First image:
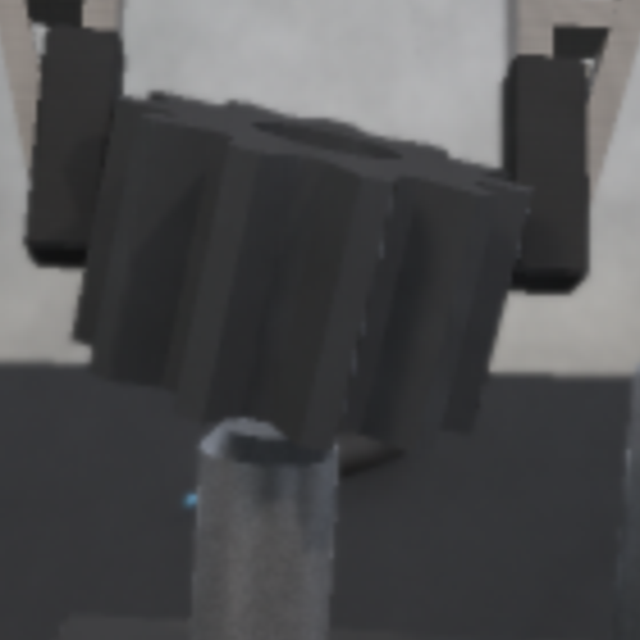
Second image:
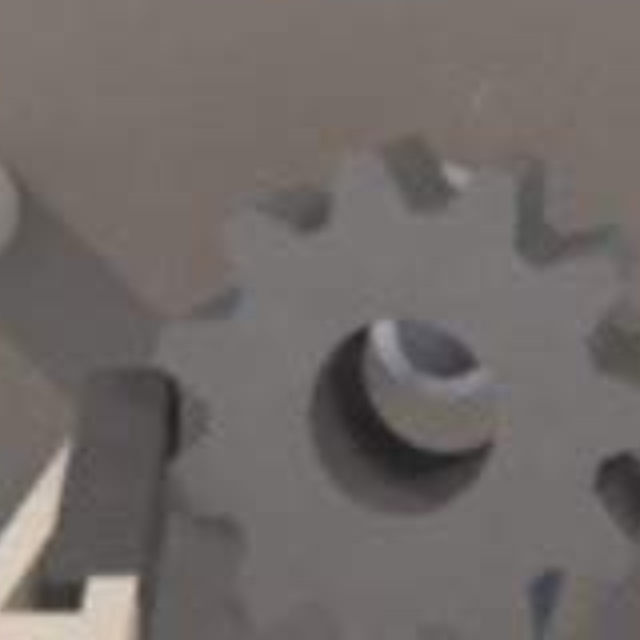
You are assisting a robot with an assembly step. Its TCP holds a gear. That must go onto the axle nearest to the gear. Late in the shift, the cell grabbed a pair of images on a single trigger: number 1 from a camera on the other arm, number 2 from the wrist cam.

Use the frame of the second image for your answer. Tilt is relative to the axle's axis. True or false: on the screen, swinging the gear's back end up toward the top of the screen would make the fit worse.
True
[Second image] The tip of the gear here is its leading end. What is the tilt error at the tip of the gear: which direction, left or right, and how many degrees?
Right, 8.9°
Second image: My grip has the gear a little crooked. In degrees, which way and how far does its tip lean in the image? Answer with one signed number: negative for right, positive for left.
-8.9°
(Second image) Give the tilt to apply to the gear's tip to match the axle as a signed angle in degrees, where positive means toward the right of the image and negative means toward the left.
-8.9°
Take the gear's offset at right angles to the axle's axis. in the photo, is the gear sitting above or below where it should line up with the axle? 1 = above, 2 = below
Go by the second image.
2
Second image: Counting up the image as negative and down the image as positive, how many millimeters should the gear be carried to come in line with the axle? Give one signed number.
-2.1 mm
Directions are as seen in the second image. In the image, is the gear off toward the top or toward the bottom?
Bottom
